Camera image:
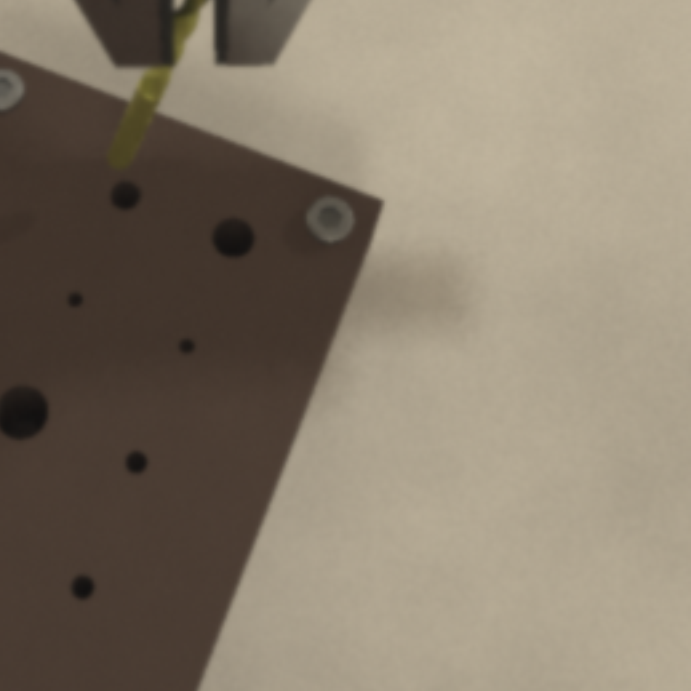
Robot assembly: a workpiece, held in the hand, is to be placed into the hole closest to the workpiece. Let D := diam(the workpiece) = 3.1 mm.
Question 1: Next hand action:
Tilt the workpiece's tail end 11° left and 5° farther from the camera, pivoting on its bottom. Move the workpiece 2 mm closer to the camera. Then push it straight in.

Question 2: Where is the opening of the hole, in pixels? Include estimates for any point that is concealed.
(124, 194)

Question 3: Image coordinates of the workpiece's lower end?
(119, 158)

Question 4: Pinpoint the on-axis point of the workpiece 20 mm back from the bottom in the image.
(145, 101)

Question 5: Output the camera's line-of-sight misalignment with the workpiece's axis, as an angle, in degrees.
20

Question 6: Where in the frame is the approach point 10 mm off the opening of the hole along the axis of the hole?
(120, 165)

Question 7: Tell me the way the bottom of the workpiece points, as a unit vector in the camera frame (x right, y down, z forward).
[-0.20, 0.40, 0.90]

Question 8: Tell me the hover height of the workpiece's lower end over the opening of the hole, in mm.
6

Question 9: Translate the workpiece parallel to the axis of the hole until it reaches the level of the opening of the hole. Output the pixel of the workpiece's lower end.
(121, 176)
